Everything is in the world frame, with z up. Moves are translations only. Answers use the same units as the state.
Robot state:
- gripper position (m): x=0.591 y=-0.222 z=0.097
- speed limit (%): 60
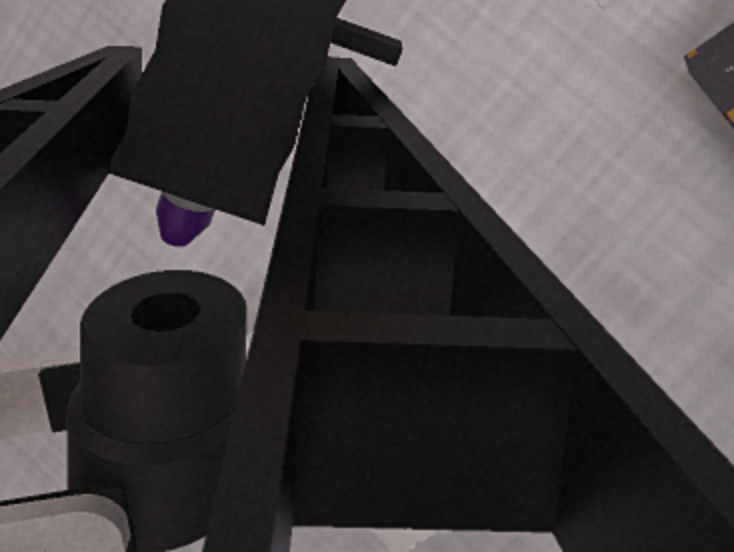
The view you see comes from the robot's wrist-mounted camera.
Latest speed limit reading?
60%
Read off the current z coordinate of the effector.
0.097 m
